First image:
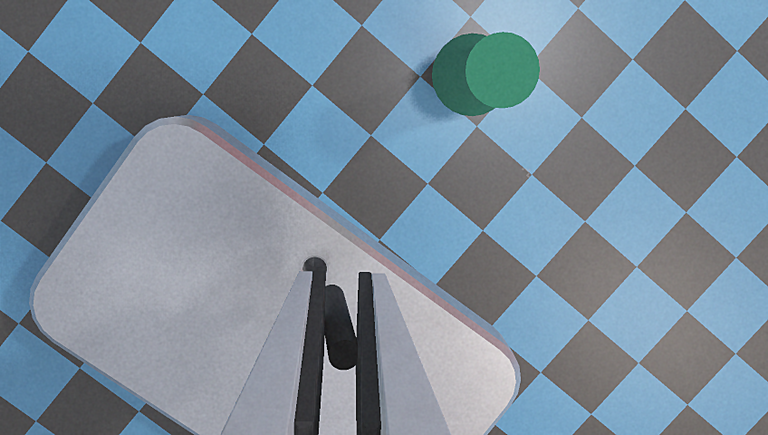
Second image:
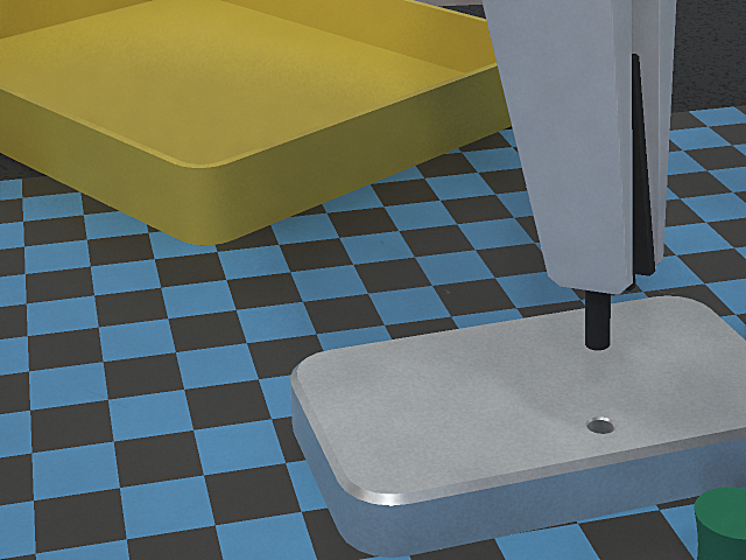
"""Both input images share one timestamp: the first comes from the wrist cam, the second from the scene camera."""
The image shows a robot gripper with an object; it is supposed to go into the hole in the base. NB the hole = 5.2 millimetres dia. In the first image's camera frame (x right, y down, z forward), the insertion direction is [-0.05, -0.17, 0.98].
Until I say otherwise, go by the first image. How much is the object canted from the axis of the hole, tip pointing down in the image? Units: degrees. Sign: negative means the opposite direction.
-1
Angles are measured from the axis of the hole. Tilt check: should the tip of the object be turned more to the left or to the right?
right
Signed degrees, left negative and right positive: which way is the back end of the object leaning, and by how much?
+5°
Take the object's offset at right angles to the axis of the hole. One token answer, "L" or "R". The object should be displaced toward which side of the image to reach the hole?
L
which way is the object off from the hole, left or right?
right
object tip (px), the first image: (331, 296)
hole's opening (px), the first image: (314, 269)
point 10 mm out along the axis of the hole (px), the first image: (312, 281)
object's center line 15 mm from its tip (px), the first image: (337, 323)
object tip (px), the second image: (597, 343)
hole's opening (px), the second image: (600, 425)
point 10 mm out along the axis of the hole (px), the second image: (604, 382)
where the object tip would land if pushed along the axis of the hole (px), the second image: (590, 434)
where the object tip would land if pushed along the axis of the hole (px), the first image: (333, 269)
